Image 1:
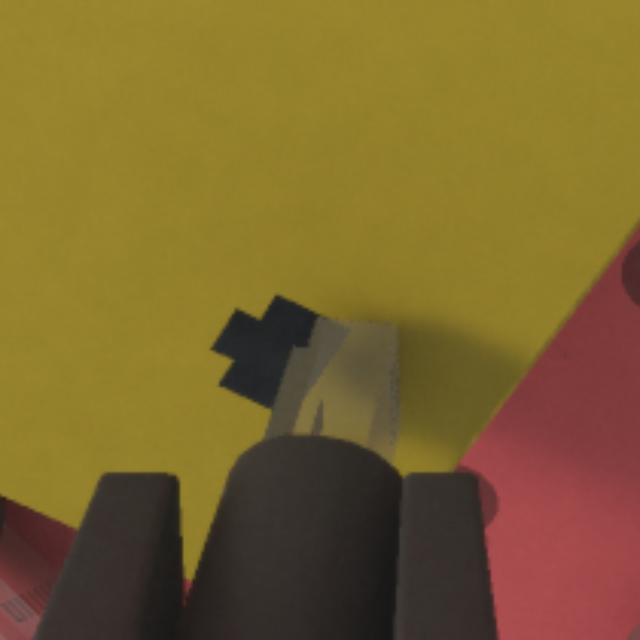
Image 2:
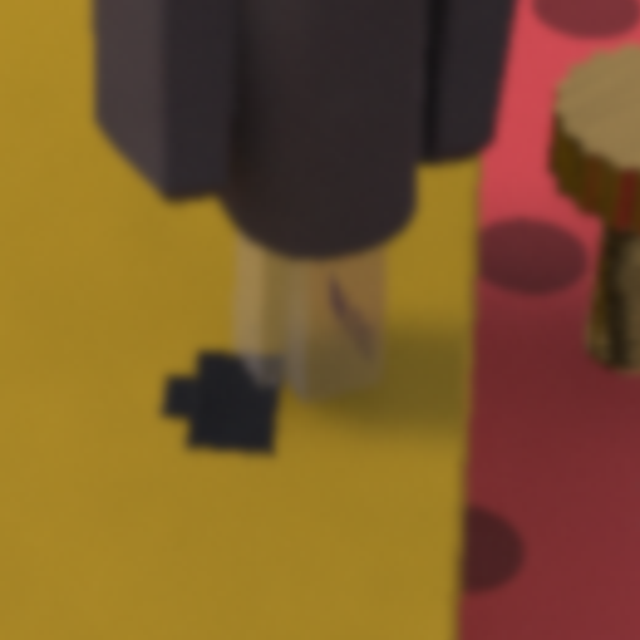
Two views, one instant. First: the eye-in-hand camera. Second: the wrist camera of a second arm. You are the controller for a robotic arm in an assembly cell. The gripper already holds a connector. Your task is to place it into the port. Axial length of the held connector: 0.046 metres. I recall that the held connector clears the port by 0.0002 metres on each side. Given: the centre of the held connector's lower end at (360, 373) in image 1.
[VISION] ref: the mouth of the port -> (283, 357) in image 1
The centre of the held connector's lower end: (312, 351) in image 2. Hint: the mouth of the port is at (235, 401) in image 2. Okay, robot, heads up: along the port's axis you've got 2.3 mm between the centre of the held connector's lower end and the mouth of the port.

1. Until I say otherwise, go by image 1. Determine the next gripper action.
Swing the connector's back end 2 deg right, pivoting on its tip. Turn it 29 deg clockwise, as seen from its back end. Move the connector 7 mm left and 2 mm away from the camera. Then push it straight in.
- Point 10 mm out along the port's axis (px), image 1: (260, 443)
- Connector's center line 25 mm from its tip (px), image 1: (294, 608)
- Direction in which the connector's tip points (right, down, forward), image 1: [0.14, -0.48, 0.87]
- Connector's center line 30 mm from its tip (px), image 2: (319, 38)
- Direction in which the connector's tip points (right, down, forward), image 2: [-0.01, 0.73, 0.69]
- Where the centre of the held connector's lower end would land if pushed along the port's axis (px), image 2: (310, 373)
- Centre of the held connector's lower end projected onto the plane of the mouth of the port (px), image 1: (364, 354)
